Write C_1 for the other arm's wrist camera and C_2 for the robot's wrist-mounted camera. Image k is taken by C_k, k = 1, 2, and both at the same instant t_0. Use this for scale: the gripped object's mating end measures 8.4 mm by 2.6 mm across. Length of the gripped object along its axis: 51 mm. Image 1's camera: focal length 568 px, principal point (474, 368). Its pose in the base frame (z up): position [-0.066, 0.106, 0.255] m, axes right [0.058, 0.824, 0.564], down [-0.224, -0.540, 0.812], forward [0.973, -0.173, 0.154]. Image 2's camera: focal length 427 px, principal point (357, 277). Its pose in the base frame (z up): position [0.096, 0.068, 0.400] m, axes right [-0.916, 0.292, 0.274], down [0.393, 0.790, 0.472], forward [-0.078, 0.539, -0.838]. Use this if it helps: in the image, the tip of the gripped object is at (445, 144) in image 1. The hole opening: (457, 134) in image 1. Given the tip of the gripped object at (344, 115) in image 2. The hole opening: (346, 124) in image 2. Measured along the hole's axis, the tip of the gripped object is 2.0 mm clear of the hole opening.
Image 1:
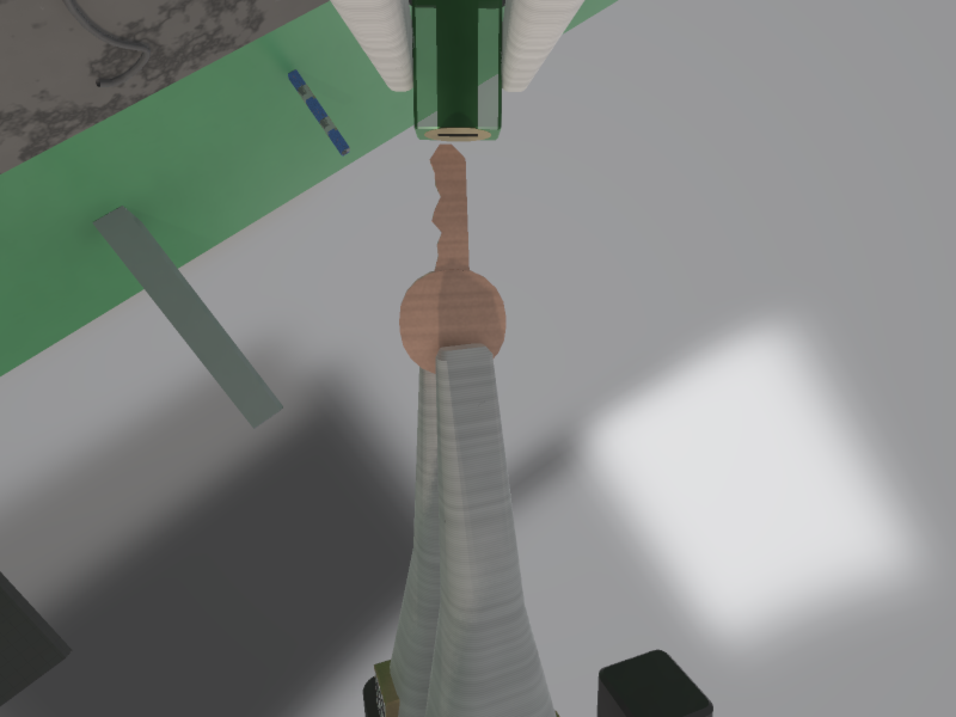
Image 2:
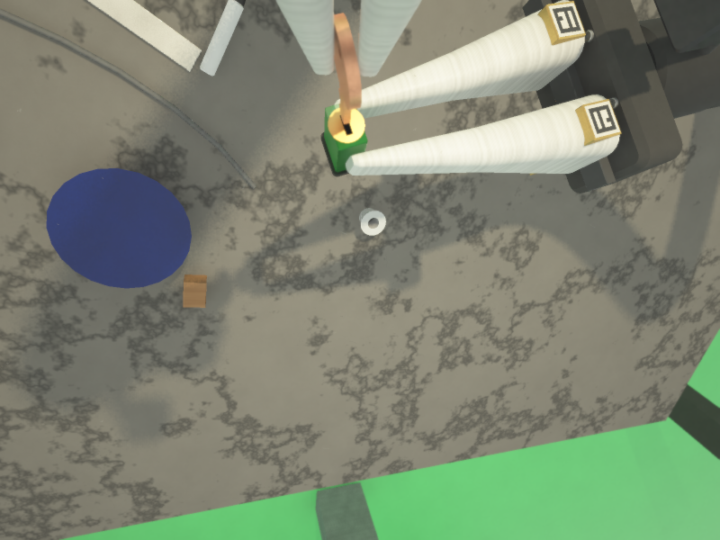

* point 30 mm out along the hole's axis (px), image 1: (458, 276)
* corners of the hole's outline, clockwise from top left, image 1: (437, 133), (478, 133), (477, 136), (438, 136)
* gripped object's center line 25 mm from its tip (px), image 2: (345, 85)
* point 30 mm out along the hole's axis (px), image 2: (352, 85)
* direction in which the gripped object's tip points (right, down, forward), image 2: [-0.04, 0.01, 1.00]
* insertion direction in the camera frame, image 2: [-0.09, 0.07, 0.99]
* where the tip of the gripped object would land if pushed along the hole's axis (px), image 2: (344, 118)
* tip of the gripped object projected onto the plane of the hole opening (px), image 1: (445, 134)
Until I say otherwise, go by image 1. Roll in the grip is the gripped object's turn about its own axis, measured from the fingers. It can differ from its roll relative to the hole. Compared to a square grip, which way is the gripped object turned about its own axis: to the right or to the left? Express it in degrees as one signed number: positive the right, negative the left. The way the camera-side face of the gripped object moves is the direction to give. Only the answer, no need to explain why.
-15.3
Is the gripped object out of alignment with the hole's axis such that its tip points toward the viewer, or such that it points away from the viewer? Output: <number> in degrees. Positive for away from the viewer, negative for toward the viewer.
-3.7
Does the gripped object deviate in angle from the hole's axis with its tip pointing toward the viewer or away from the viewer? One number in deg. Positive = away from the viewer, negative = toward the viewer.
-3.7
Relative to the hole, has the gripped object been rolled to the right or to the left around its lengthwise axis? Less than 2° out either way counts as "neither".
right
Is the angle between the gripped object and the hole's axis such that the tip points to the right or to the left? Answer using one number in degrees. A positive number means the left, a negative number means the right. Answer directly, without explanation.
2.0
